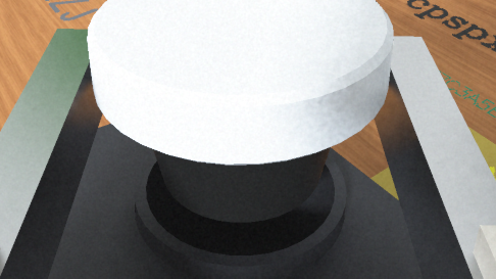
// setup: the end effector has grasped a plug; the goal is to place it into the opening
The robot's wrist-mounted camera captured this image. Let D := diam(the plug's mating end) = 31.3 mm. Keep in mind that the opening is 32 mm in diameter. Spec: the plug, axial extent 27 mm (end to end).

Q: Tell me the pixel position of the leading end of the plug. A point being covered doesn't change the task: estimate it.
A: (242, 164)

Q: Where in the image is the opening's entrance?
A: (241, 182)

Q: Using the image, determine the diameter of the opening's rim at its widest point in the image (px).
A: 188 px

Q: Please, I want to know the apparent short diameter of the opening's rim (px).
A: 128 px

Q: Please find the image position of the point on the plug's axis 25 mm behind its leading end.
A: (241, 29)

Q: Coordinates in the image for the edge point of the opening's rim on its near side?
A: (238, 255)

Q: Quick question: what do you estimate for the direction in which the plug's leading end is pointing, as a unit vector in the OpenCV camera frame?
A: [-0.01, 0.90, 0.43]

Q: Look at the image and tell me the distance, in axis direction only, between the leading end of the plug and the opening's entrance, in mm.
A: 6 mm

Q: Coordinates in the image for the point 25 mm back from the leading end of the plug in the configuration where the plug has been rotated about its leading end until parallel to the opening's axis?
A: (246, 28)

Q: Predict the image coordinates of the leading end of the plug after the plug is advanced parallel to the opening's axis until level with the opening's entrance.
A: (241, 192)

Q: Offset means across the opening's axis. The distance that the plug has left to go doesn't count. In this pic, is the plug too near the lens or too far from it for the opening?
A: Too near

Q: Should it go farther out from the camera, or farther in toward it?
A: Farther out from the camera, 2 mm.

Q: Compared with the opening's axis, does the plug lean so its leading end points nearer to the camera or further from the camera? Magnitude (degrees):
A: Further, 1°

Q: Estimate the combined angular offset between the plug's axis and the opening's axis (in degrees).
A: 2°
